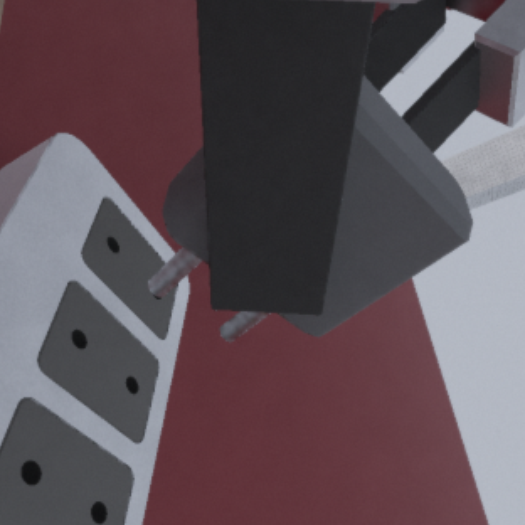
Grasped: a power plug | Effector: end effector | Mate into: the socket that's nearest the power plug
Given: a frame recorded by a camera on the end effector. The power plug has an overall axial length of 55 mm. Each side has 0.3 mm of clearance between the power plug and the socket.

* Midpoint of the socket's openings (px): (107, 363)
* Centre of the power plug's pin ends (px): (192, 313)
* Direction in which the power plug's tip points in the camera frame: [-0.67, 0.44, 0.60]
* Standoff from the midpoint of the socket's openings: 28.4 mm
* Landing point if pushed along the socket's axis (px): (93, 350)
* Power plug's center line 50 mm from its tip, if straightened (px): (424, 224)
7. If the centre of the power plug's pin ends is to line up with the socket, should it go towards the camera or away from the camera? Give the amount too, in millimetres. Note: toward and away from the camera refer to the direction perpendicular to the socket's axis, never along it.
Away, 2.7 mm
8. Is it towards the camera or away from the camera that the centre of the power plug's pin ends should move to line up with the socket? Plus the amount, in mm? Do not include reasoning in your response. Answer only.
Away, 2.7 mm
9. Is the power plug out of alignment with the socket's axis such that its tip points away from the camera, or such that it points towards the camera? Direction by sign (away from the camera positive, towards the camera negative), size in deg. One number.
11
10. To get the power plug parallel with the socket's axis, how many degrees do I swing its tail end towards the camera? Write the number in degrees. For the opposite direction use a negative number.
-11
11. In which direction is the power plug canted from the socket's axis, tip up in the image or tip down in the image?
Down
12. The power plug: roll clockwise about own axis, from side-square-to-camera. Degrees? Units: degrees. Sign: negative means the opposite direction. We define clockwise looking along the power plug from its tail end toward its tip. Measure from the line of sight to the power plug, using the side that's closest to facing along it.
-27
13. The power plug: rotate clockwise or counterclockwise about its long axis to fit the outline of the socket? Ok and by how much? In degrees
0°
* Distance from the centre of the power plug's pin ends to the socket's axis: 4.8 mm
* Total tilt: 18°
